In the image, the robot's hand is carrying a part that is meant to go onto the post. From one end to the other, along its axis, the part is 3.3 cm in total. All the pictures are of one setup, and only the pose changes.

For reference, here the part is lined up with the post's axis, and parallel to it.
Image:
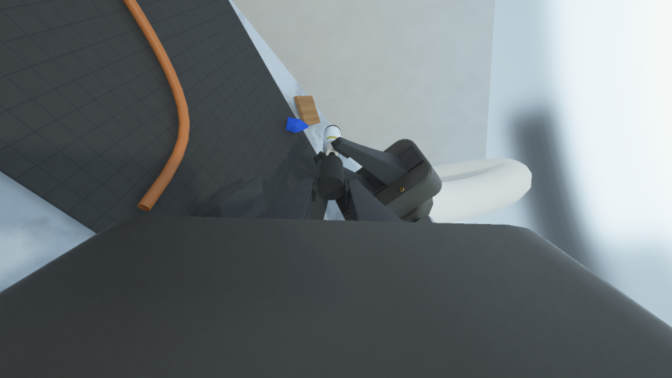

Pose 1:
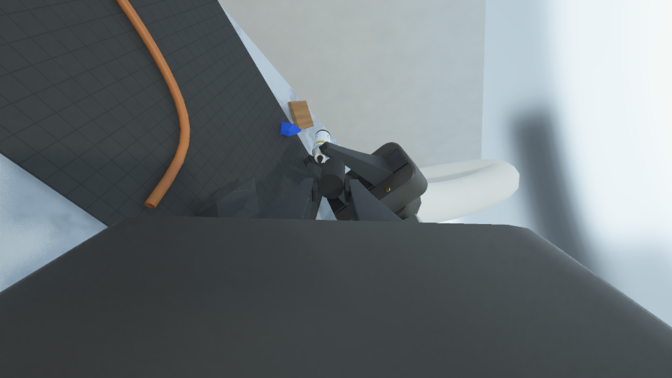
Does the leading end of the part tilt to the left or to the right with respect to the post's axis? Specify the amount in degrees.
4° right
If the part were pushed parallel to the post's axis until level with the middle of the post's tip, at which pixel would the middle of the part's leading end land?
(334, 153)
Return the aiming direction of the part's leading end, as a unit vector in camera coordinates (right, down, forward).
[0.05, -0.39, 0.92]

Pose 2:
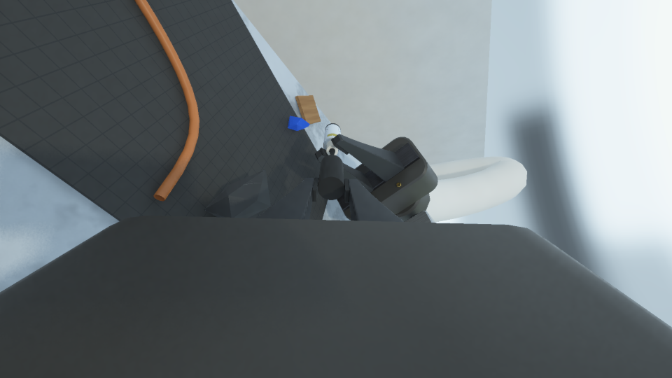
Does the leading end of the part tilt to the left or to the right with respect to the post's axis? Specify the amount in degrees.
0°
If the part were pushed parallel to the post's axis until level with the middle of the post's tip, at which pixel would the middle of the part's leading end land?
(332, 152)
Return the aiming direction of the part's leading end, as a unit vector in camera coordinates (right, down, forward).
[-0.01, -0.49, 0.87]

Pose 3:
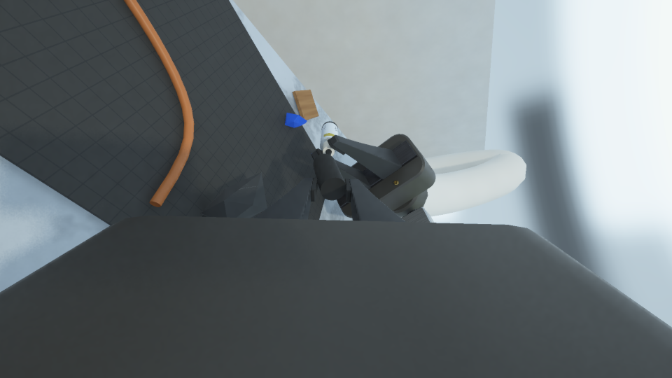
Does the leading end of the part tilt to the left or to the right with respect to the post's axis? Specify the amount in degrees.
11° left
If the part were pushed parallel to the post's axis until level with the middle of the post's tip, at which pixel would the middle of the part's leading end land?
(325, 150)
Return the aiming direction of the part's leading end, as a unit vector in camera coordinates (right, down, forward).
[-0.20, -0.51, 0.83]
